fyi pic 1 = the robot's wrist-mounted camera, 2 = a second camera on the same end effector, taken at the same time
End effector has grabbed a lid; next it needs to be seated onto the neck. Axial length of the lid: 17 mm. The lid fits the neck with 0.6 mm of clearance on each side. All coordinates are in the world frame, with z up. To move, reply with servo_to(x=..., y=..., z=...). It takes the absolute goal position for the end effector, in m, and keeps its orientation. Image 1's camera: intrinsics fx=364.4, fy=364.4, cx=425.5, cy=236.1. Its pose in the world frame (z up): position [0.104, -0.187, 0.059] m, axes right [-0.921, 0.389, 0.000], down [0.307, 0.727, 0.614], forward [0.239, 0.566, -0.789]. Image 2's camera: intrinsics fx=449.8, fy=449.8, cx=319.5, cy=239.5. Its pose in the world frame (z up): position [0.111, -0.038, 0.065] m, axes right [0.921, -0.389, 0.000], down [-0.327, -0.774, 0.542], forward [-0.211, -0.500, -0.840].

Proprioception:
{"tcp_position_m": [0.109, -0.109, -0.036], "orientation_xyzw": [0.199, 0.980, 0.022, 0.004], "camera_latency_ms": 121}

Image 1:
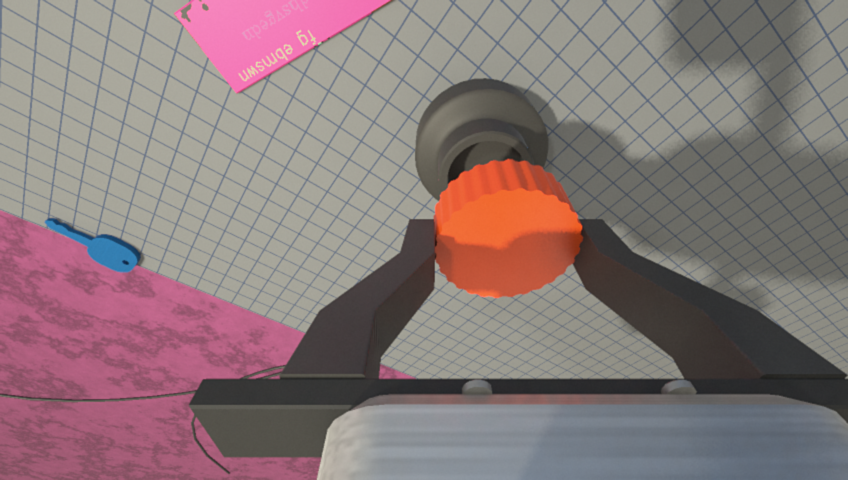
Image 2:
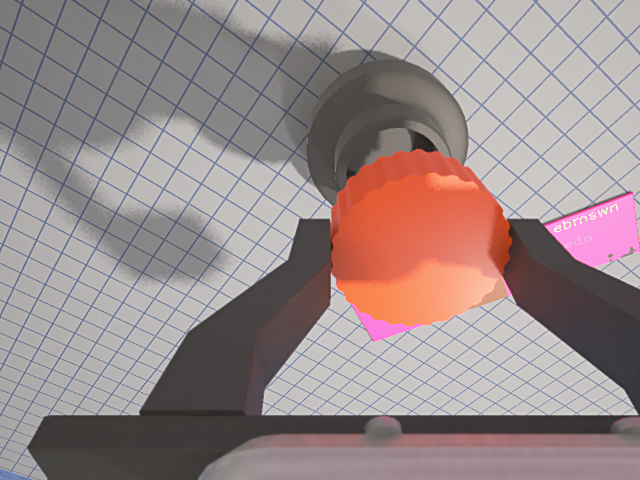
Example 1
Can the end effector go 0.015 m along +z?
servo_to(x=0.109, y=-0.109, z=-0.021)

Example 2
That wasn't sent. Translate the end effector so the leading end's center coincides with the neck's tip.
servo_to(x=0.110, y=-0.108, z=-0.068)
